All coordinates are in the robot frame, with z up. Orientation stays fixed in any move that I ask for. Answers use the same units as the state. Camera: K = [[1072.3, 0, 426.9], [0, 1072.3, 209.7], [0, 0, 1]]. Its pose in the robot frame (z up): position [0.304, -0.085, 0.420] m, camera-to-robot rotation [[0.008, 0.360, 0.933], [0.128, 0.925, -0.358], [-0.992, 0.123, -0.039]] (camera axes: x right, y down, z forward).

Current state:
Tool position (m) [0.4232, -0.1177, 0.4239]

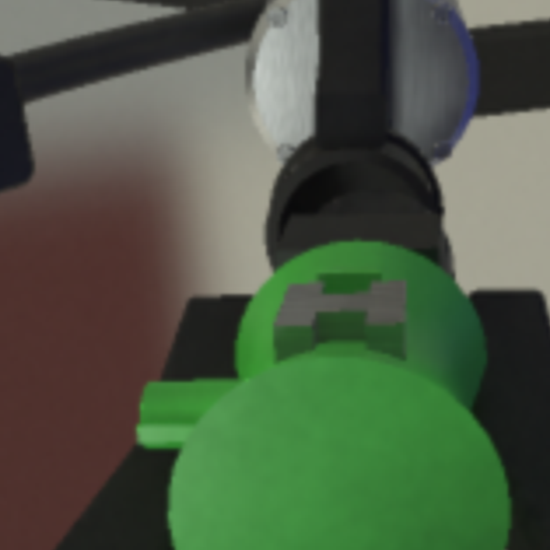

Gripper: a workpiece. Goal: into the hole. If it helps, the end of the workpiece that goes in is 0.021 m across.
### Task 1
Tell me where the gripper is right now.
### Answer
[0.4232, -0.1177, 0.4239]
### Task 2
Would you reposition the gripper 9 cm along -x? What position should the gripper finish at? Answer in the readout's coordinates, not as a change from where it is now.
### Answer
[0.3332, -0.1177, 0.4239]
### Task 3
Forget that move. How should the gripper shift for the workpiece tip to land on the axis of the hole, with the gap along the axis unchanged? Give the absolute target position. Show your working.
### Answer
Now at [0.4232, -0.1177, 0.4239]
Move by [-0.0001, -0.0004, 0.0034]
x: 0.4232 - 0.0001 = 0.4231
y: -0.1177 - 0.0004 = -0.1181
z: 0.4239 + 0.0034 = 0.4273
So: [0.4231, -0.1181, 0.4273]
